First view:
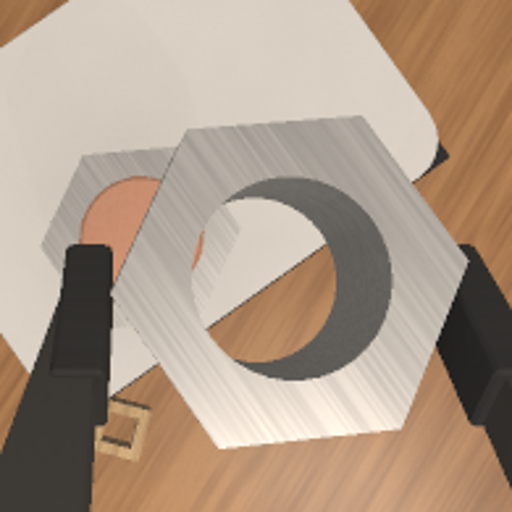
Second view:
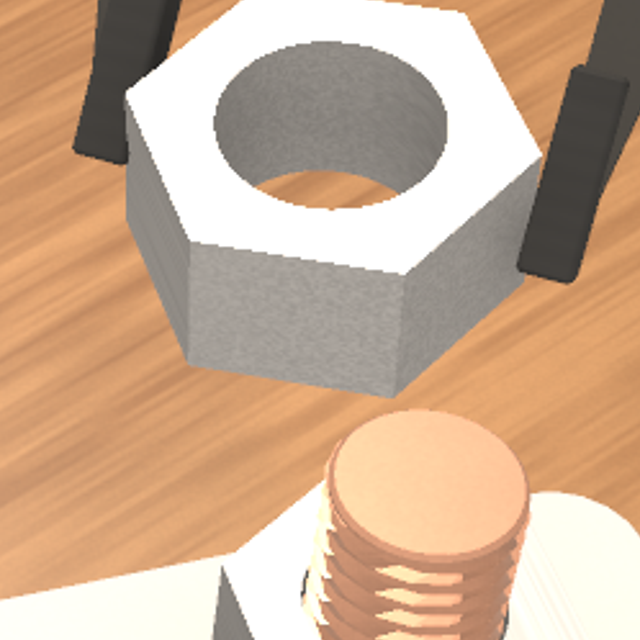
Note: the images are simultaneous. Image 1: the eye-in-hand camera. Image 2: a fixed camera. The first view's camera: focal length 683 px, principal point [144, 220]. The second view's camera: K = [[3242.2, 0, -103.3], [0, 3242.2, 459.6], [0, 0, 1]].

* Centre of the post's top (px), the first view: [141, 237]
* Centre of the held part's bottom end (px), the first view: [255, 279]
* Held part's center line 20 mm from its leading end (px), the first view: [291, 277]
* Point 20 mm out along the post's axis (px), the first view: [141, 237]
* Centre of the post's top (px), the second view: [430, 481]
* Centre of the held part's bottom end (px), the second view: [322, 252]
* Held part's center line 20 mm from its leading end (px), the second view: [330, 126]
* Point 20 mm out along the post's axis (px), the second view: [454, 361]
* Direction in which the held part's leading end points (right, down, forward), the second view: [0.06, 0.62, 0.78]
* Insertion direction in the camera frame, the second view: [-0.01, 0.66, 0.75]
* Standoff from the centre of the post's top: 24.8 mm
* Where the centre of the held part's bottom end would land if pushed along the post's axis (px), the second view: [299, 402]
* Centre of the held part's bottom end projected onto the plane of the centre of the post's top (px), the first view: [233, 271]
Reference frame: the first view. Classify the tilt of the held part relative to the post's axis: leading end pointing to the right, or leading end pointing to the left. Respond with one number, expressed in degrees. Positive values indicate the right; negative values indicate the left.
-3
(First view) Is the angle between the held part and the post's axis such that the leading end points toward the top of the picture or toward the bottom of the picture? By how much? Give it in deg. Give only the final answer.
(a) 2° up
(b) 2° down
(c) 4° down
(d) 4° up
c
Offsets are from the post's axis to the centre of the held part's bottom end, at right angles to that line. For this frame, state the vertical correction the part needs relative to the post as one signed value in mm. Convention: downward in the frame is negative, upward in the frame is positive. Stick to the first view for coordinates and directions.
+6.3 mm
